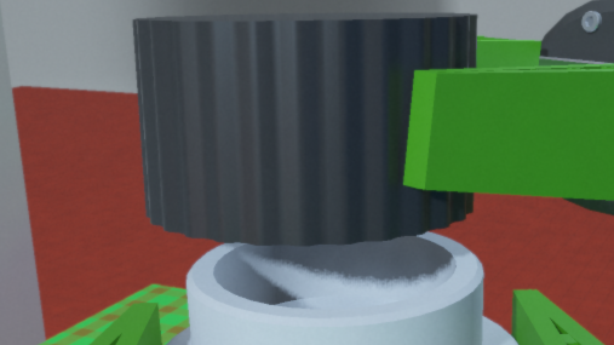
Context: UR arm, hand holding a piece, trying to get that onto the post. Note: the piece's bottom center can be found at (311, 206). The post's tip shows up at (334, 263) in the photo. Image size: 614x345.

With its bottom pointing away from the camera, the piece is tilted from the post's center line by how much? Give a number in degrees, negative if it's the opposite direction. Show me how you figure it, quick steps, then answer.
Bottom at (311, 206)
30 mm back along its center line: (306, 21)
If it were straight, that would be at (303, 22)
The difference has a component of 1.2 px further from the camera
At about 0.61 px/mm, that's 1.2 / 0.61 = 2.0 mm
Its tail end leans asin(2.0 / 30) = 4° that way, so its bottom points nearer to the camera
Answer: -4

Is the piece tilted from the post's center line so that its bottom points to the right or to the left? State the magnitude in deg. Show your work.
Bottom at (311, 206)
30 mm back along its center line: (306, 21)
If it were straight, that would be at (303, 22)
The difference has a component of 2.9 px to the right
At about 6.34 px/mm, that's 2.9 / 6.34 = 0.5 mm
Its tail end leans asin(0.5 / 30) = 1° that way, so its bottom points to the left
Answer: Left, 1°

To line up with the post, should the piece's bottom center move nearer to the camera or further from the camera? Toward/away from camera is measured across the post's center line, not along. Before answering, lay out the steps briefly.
Bottom at (311, 206), post at (334, 263)
Gap along the axis ≈ 7.6 mm
Pushed straight on, it lands at (312, 249)
Its miss has a component of 15.6 px further from the camera
Scale that way ≈ 1.95 px/mm
Offset = 15.6 / 1.95 = 8.0 mm
Answer: Nearer
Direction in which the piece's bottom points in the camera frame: [0.01, 0.96, 0.26]
